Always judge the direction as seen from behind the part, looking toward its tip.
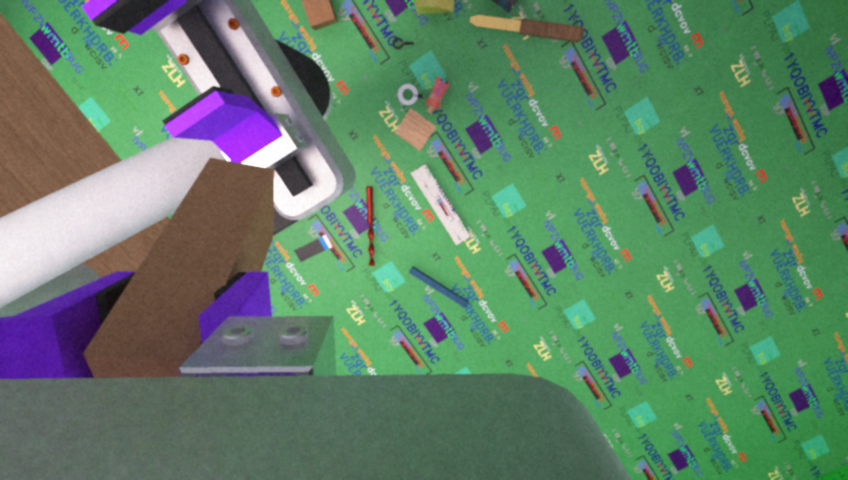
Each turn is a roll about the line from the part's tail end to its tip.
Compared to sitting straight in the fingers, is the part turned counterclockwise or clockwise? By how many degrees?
Clockwise, 12.0°

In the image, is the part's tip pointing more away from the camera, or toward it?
Away
